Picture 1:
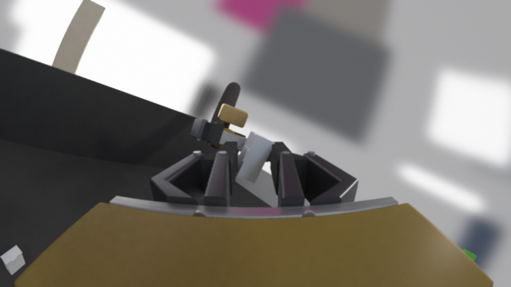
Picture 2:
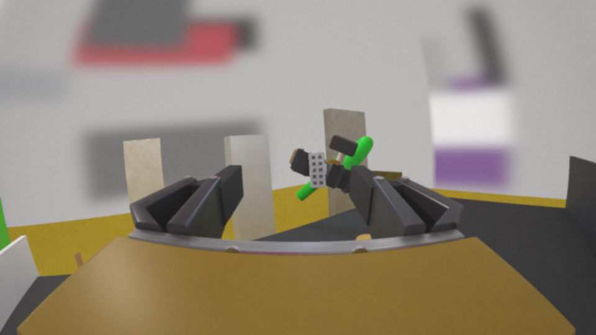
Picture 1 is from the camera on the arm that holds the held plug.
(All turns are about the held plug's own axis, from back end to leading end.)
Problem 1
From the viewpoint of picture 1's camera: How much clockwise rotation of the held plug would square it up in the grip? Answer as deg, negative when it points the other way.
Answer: -26
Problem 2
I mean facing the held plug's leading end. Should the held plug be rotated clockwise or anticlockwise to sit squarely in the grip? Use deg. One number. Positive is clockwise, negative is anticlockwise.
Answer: +26
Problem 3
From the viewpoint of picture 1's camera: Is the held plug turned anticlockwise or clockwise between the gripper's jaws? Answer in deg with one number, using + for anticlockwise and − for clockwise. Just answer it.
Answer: -26
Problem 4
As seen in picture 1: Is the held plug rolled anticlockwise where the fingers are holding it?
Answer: No
